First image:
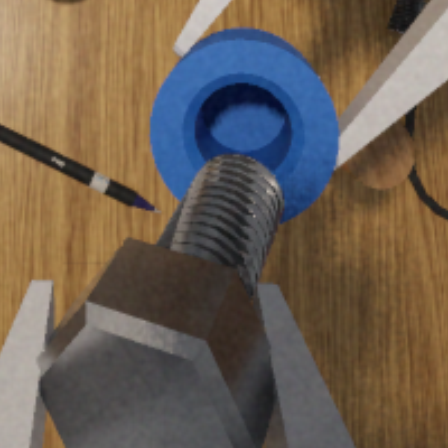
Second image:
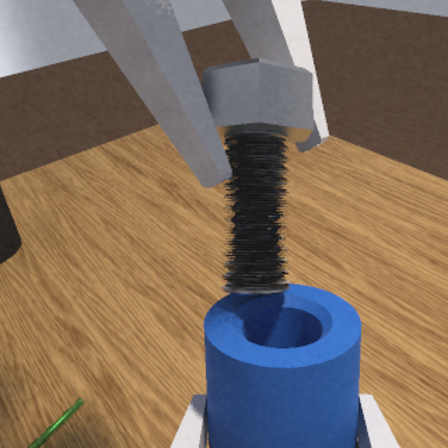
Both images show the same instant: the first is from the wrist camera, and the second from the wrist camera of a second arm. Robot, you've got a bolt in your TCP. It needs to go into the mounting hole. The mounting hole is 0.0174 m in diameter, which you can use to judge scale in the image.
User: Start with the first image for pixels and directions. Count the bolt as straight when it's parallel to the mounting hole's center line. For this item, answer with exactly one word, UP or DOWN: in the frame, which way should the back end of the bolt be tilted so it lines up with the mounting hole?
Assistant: UP

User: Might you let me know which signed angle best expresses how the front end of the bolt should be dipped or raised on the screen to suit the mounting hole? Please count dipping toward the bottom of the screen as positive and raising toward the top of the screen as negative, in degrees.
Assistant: +14.8°

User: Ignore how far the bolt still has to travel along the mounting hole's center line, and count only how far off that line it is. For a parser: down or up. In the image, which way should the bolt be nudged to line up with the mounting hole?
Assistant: up

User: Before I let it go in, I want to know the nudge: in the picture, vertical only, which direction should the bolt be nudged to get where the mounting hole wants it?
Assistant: Up

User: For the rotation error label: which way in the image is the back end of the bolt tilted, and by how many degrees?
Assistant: Left, 13.5°
